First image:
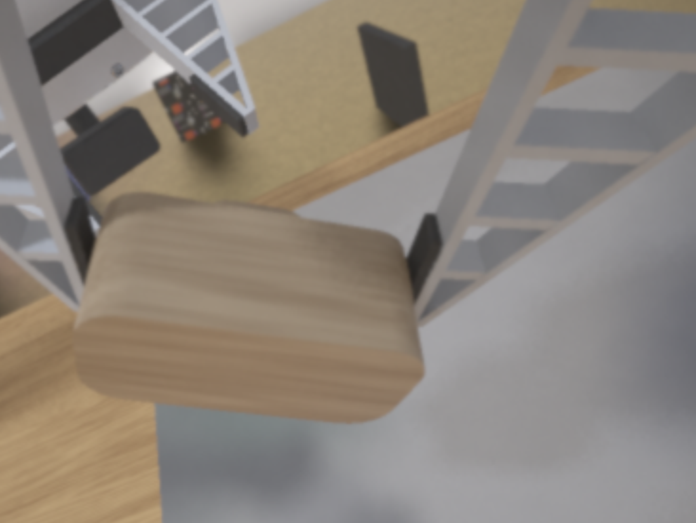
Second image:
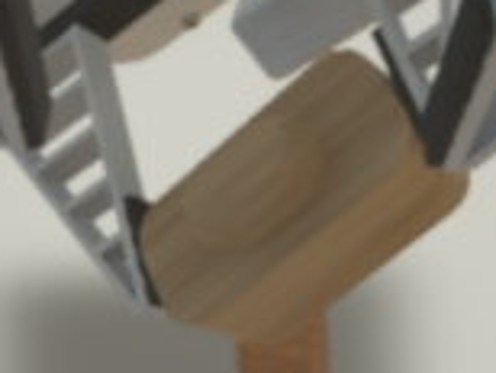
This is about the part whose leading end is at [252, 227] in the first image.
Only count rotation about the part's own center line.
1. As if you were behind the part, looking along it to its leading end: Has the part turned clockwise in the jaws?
Yes
